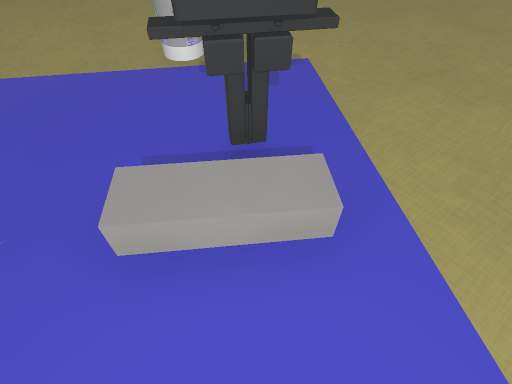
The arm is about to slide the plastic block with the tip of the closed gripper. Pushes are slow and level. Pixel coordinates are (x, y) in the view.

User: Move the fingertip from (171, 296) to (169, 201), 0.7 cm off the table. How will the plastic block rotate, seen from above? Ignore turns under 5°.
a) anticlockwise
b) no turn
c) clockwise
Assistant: c
